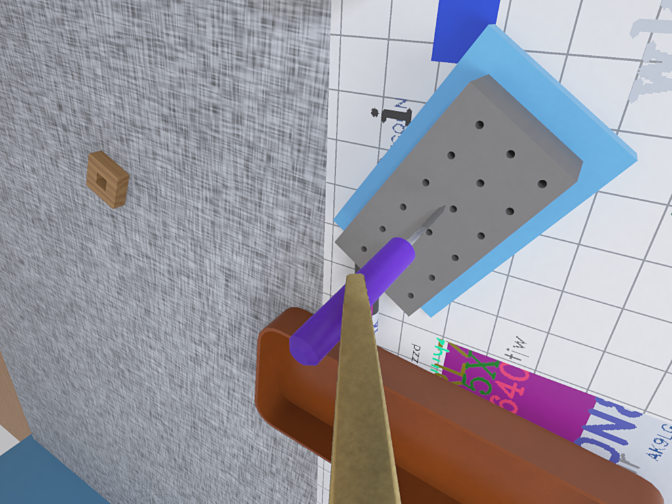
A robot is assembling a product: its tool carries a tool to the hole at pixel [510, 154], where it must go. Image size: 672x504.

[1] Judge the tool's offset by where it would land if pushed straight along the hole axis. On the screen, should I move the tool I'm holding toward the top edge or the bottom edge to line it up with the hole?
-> top

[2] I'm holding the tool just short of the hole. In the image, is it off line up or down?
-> down

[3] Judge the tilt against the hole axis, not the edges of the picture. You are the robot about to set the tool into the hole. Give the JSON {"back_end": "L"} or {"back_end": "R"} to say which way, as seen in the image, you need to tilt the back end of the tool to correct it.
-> {"back_end": "R"}

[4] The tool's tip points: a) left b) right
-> b

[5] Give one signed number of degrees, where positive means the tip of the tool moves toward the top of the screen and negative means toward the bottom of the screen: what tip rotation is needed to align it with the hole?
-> -12

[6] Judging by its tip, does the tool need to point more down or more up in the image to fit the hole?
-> down

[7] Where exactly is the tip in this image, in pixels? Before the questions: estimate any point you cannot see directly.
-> (445, 205)

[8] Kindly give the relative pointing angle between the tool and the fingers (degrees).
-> 37

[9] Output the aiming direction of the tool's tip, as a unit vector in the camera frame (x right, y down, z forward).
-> [0.61, -0.54, 0.58]

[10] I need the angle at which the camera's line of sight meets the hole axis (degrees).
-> 17

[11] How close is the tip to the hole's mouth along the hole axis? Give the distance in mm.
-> 8.7 mm

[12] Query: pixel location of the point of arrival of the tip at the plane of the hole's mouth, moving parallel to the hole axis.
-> (452, 198)
